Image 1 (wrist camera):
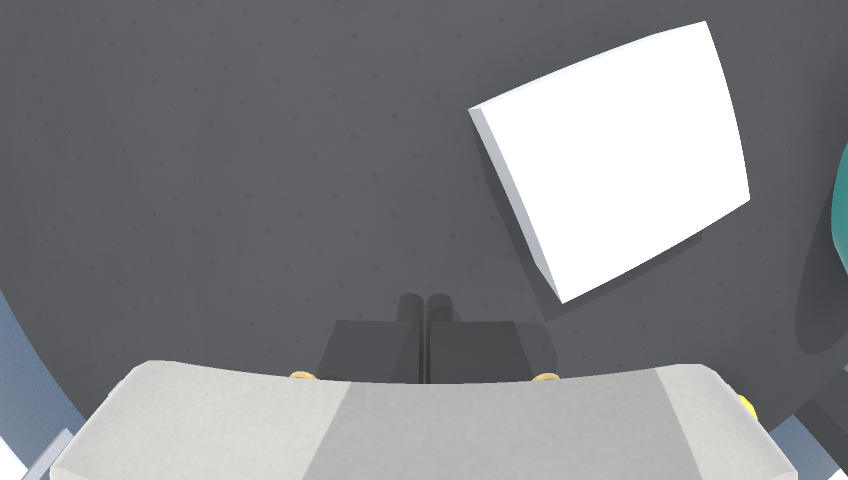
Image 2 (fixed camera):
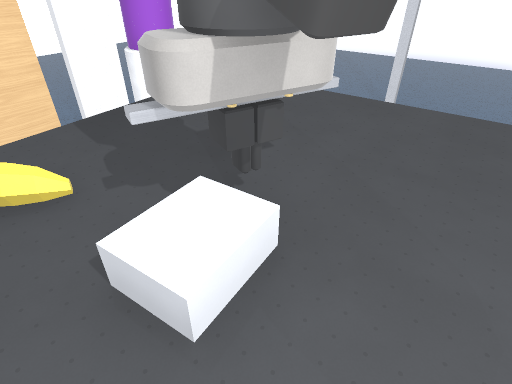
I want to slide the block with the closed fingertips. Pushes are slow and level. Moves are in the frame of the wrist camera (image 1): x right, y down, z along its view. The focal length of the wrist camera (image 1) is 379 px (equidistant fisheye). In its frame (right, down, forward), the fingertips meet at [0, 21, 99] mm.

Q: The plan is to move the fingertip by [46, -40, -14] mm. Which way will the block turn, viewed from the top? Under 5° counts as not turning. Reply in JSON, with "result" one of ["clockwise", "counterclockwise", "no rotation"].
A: {"result": "no rotation"}

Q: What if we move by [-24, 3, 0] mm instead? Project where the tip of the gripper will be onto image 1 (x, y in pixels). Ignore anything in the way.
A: [336, 329]
